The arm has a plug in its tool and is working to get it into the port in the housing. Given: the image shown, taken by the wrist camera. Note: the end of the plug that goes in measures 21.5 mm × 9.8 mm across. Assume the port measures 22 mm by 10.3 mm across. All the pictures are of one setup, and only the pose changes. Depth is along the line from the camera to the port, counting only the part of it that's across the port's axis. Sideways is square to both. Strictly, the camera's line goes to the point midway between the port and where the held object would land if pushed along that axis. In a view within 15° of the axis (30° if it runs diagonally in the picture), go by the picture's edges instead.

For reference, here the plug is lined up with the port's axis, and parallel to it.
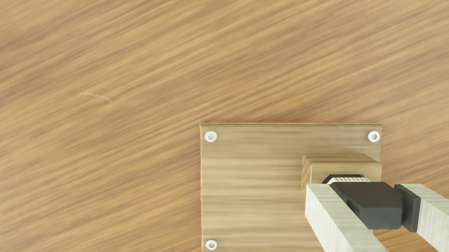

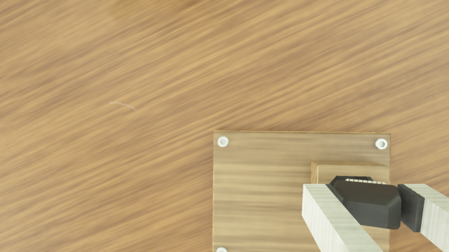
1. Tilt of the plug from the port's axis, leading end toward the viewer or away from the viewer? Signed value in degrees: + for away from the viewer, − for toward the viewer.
13.7

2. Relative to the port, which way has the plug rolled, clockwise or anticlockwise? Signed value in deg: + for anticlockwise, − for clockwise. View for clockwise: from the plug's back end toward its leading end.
0.0

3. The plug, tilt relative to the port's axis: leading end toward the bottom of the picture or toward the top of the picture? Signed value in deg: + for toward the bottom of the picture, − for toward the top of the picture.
-15.0

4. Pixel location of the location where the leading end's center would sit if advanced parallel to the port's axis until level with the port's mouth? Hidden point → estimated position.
[360, 188]

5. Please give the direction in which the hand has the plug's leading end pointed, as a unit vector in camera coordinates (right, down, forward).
[0.42, -0.10, 0.90]

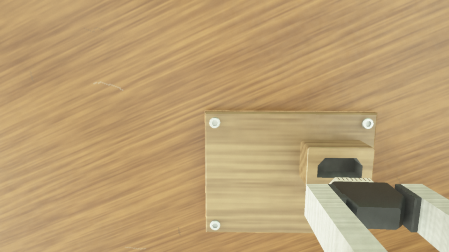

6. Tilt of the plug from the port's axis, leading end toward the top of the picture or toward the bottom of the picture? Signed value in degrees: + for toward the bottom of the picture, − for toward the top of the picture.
0.2

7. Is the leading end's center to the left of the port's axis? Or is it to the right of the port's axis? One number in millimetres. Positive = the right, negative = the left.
0

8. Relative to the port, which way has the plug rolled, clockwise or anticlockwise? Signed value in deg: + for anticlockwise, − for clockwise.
0.0

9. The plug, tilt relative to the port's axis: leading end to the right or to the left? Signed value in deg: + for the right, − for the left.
3.0

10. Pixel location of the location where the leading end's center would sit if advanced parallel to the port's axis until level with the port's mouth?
[340, 177]

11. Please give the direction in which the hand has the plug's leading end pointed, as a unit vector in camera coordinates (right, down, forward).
[0.07, -0.18, 0.98]

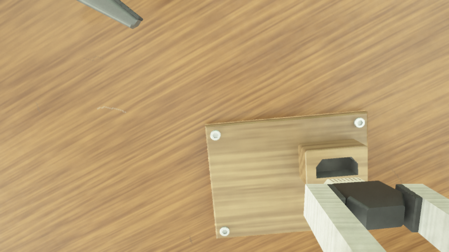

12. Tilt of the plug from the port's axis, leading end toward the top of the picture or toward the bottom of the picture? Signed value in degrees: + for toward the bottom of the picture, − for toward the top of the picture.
1.0

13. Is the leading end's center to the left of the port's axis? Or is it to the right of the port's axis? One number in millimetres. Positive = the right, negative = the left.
-6

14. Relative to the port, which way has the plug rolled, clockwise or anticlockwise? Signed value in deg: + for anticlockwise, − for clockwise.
-5.2

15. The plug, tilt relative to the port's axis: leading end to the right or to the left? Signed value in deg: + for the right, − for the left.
-10.0

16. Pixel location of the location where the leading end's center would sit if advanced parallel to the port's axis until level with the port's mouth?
[325, 171]

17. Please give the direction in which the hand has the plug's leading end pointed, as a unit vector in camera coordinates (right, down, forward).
[-0.18, -0.17, 0.97]

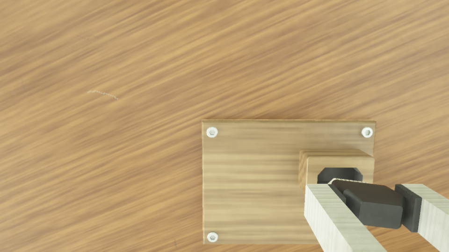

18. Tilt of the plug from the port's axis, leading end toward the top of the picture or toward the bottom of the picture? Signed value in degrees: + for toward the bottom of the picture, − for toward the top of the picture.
3.9

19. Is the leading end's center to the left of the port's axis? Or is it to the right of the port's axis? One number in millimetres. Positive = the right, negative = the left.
0

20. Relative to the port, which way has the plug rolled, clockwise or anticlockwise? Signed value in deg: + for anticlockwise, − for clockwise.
-7.0

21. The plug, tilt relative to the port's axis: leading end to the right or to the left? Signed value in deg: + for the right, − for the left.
0.4

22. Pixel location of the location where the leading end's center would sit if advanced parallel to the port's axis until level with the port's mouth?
[339, 182]

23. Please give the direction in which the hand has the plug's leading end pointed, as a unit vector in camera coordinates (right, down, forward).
[0.00, -0.10, 1.00]

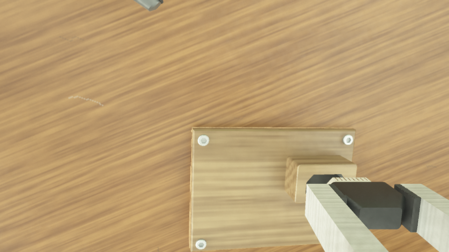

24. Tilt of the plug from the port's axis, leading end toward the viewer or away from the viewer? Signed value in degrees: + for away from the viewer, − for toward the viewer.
7.4

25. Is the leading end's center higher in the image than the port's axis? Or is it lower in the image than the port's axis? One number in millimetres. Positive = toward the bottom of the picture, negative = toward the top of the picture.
-5

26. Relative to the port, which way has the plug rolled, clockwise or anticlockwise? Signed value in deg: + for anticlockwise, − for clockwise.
1.9

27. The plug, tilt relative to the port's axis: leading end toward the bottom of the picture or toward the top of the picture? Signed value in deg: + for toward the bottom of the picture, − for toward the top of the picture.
-5.0

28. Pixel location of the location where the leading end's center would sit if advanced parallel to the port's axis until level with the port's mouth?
[327, 173]

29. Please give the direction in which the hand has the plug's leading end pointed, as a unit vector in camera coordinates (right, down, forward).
[0.00, -0.19, 0.98]

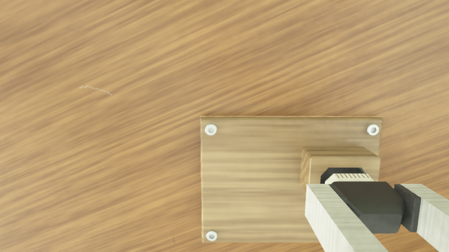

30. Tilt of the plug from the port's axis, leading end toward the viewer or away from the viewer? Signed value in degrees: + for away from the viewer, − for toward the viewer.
-4.8

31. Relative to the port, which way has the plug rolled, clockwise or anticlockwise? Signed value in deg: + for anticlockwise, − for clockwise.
0.0

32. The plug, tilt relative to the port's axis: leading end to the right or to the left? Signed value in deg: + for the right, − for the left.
5.0

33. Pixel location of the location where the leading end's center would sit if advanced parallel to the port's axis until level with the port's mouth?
[344, 178]

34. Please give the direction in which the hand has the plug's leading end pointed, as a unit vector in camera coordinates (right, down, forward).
[0.00, -0.34, 0.94]

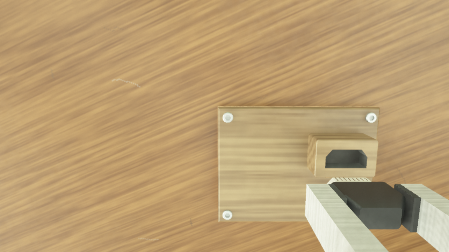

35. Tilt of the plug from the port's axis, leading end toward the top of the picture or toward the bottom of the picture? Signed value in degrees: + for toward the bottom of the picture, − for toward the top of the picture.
0.0

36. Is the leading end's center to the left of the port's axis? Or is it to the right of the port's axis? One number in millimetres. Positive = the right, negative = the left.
-9

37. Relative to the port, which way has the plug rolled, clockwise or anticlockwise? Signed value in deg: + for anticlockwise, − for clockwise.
0.0

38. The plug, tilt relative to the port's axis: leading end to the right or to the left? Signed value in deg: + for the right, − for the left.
0.0

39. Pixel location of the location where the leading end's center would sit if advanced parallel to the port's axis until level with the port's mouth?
[329, 169]

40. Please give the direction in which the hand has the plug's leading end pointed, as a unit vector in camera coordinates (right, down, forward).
[0.00, -0.19, 0.98]
